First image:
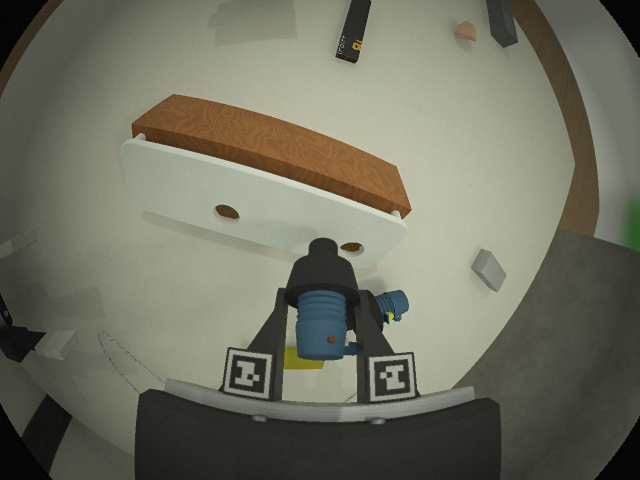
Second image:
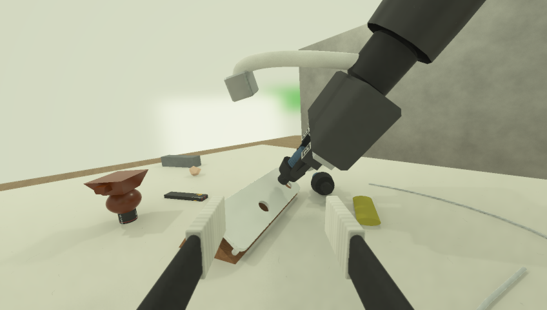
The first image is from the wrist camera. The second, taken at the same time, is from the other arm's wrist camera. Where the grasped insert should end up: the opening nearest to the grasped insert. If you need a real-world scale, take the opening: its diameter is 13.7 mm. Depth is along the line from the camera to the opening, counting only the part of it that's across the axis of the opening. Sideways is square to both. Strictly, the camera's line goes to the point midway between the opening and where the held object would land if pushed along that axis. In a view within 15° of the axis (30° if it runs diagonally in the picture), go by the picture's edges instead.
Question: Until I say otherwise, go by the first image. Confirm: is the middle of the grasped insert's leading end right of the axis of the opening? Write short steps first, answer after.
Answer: Tip at x=323, y=246, opening at x=351, y=250
Gap along the axis ≈ 8.3 mm
Pushed straight in, it lands at x=323, y=232
Its miss has a component of 27.5 px left
Scale that way ≈ 1.97 px/mm
Offset = 27.5 / 1.97 = 14.0 mm
So: No

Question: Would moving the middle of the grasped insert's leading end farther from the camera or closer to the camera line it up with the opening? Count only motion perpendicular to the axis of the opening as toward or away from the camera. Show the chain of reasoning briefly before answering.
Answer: The first image: tip at x=323, y=246, opening at x=351, y=250
The second image: tip at x=281, y=181, opening at x=288, y=184
Let g be the gap along the axis, d the offset away from the first image's camera, and s the offset to the right in the first image
s ≈ -14.0 mm
In the first image it looks -2.6 mm out along the axis: 0.82 g + 0.58 d + 0.04 s = -2.6
In the second image it looks -8.4 mm across the axis (right is positive): 0.92 d - 0.4 s = -8.4
Solving: g = 8.3 mm, d = -15.2 mm
So: Farther
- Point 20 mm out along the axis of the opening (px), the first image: x=353, y=283
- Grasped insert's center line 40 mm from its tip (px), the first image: x=321, y=332
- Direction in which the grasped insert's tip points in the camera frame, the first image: [0.02, -0.78, 0.63]
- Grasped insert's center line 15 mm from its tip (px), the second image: x=288, y=172
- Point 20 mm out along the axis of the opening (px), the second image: x=297, y=173
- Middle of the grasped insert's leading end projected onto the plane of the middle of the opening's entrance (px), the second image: x=278, y=185
